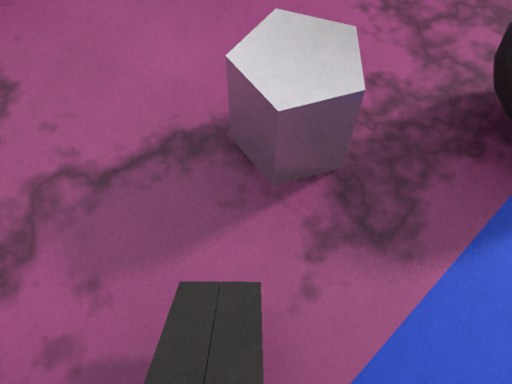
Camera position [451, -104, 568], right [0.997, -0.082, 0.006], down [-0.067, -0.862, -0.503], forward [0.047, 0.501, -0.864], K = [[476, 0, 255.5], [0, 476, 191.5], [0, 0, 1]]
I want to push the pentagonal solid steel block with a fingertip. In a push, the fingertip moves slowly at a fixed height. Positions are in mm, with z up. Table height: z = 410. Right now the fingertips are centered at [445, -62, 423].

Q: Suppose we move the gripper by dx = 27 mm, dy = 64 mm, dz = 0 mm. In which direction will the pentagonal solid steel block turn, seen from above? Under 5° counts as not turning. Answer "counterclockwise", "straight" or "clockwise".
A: straight
